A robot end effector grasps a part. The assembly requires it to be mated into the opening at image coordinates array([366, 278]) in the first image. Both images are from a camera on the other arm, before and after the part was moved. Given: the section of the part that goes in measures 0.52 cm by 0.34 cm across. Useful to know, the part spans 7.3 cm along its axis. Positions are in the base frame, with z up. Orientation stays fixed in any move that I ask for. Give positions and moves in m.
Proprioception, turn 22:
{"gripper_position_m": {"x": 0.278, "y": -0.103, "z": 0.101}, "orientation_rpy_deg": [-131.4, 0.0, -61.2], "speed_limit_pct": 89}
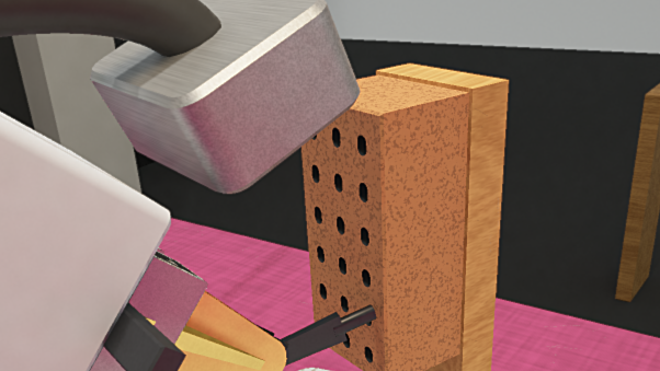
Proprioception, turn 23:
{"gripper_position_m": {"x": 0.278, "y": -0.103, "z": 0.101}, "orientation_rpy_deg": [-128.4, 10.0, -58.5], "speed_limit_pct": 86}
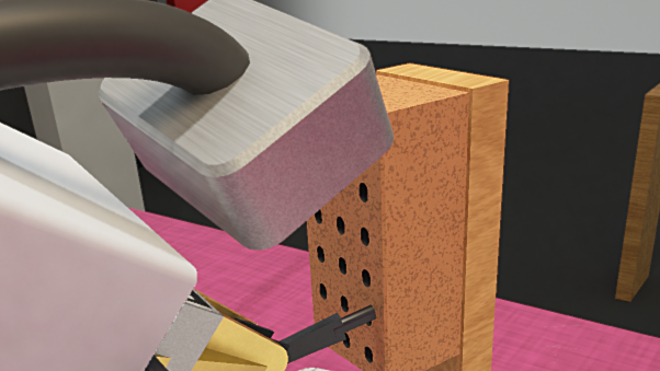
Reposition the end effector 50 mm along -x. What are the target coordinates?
{"x": 0.228, "y": -0.103, "z": 0.101}
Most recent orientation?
[-128.4, 10.0, -58.5]
